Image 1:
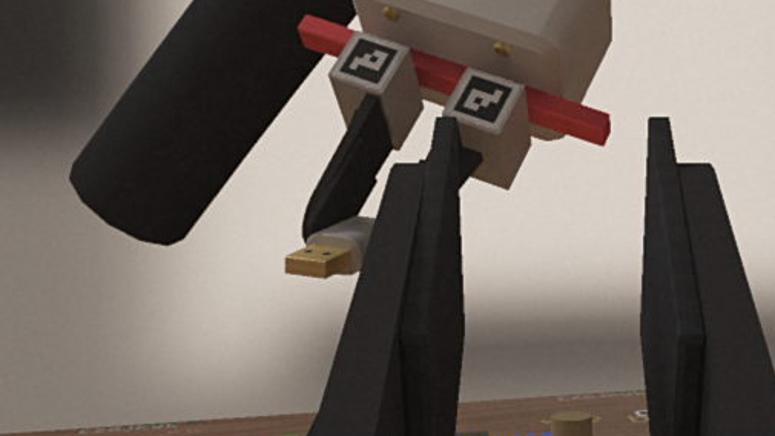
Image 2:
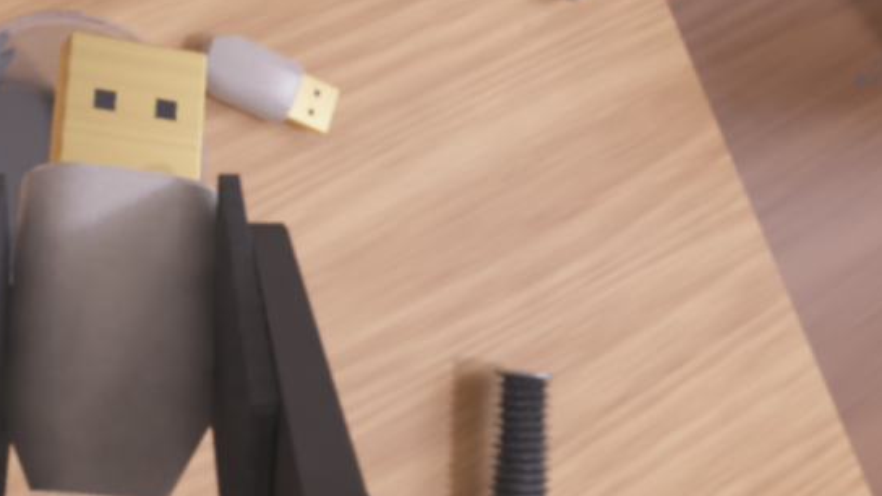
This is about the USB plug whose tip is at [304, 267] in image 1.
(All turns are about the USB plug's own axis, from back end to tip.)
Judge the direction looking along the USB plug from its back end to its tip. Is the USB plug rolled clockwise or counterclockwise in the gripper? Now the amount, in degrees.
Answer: clockwise, 14.9 deg
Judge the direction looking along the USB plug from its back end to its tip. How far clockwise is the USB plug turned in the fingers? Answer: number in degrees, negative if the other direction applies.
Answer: +14.9
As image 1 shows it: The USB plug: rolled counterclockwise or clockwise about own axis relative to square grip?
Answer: counterclockwise
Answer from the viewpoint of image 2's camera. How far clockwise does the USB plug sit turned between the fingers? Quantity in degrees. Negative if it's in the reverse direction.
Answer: +14.9
